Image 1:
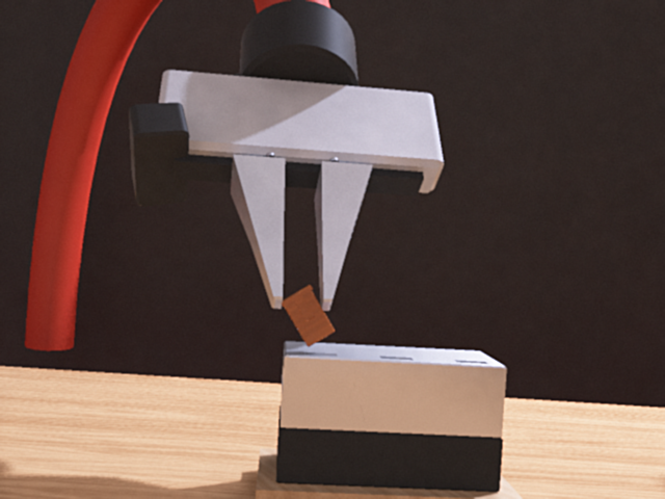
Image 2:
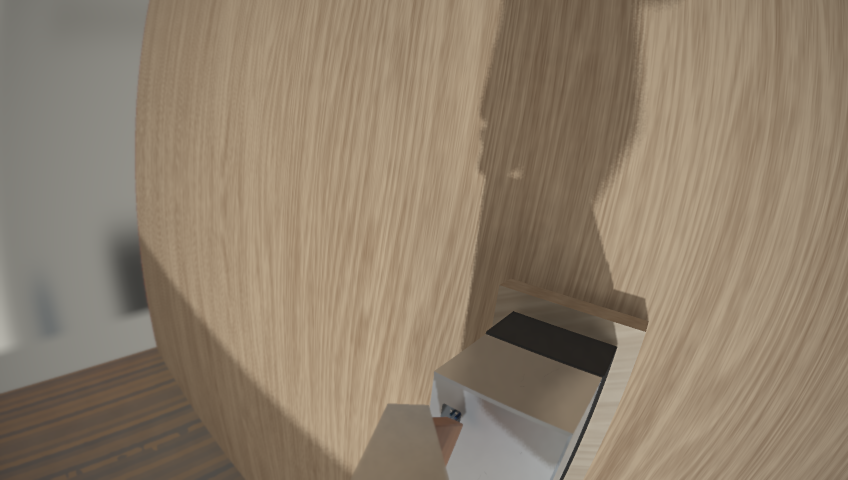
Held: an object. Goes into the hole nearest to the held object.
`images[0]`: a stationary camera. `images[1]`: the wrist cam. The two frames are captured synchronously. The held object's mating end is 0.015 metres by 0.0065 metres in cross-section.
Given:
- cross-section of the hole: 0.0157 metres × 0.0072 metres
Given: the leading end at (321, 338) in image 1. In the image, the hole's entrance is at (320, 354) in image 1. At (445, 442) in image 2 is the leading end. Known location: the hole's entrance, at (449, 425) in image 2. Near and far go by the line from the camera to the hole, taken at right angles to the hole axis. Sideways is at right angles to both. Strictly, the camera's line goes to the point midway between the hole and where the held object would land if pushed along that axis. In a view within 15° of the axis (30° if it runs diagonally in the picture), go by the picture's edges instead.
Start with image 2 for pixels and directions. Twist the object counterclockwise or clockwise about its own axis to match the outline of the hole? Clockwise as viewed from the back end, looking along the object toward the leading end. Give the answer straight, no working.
Clockwise
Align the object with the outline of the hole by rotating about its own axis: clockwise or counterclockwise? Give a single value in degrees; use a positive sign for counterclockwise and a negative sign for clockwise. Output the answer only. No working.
-4.3
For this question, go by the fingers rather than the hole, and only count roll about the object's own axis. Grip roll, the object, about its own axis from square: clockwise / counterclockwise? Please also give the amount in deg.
0.5° clockwise
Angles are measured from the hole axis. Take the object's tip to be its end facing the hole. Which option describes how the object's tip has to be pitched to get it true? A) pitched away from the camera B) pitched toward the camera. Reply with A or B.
B
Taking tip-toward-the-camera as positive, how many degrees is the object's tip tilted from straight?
-30.3 degrees
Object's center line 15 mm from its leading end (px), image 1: (305, 311)
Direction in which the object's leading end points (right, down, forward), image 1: [0.50, 0.87, 0.07]
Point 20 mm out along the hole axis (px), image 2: (409, 459)
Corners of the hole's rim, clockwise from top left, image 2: (442, 402), (461, 412), (454, 446), (437, 437)
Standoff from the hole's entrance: 6.9 mm
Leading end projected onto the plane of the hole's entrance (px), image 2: (458, 430)
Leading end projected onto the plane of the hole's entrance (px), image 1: (320, 352)
